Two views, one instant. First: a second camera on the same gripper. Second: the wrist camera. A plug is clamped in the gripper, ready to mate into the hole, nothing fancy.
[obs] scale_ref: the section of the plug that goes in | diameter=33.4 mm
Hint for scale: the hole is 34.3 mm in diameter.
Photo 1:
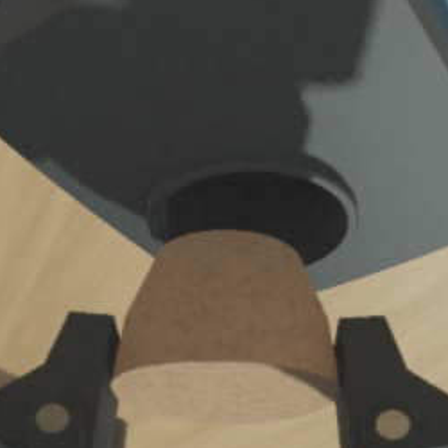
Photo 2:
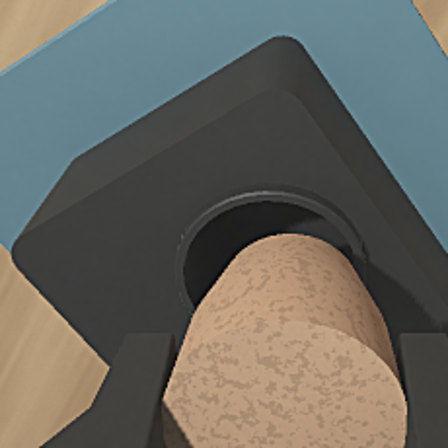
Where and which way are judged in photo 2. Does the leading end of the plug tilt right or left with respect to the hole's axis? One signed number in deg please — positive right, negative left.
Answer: 0
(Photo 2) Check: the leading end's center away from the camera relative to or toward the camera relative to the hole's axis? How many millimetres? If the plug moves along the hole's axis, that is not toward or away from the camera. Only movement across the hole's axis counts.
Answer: toward, 2 mm
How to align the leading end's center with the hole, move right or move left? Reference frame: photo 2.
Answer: left
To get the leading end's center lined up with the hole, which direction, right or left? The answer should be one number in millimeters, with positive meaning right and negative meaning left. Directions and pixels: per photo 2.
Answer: -4
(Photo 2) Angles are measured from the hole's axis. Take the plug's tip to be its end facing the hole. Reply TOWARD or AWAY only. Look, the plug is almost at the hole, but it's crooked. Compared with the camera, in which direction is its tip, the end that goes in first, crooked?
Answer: AWAY
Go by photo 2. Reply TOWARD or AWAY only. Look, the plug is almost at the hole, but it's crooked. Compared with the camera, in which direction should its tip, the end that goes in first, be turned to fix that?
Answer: TOWARD
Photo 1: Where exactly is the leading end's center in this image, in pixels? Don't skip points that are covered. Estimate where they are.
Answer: (228, 267)
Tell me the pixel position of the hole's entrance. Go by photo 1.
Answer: (252, 229)
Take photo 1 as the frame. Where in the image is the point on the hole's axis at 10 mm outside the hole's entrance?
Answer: (252, 277)
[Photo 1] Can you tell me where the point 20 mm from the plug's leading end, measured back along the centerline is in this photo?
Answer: (226, 372)
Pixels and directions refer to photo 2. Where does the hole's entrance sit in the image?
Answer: (270, 276)
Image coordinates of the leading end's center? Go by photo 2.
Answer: (290, 294)
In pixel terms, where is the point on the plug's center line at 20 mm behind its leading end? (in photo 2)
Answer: (285, 394)
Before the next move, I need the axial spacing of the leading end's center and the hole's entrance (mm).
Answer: 7 mm
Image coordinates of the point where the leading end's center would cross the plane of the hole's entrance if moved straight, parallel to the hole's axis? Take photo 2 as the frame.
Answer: (292, 267)
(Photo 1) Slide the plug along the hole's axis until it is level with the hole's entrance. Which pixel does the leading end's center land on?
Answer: (229, 235)
